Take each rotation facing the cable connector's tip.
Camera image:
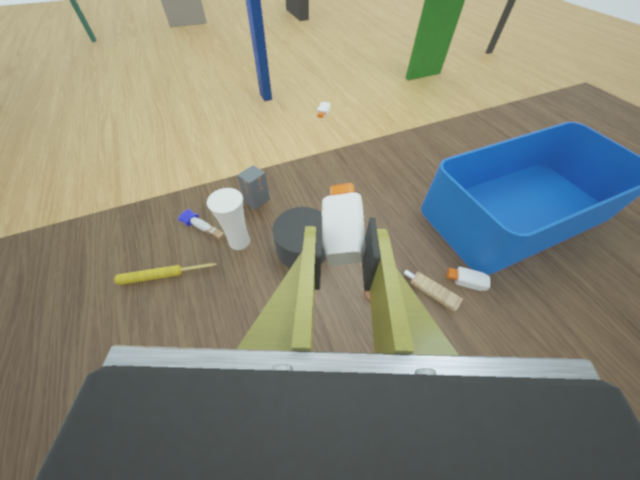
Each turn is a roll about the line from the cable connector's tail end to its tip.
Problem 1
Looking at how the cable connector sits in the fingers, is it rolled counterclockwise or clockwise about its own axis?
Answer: Clockwise

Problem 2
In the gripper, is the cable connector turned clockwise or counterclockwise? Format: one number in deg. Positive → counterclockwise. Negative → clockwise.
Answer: -14
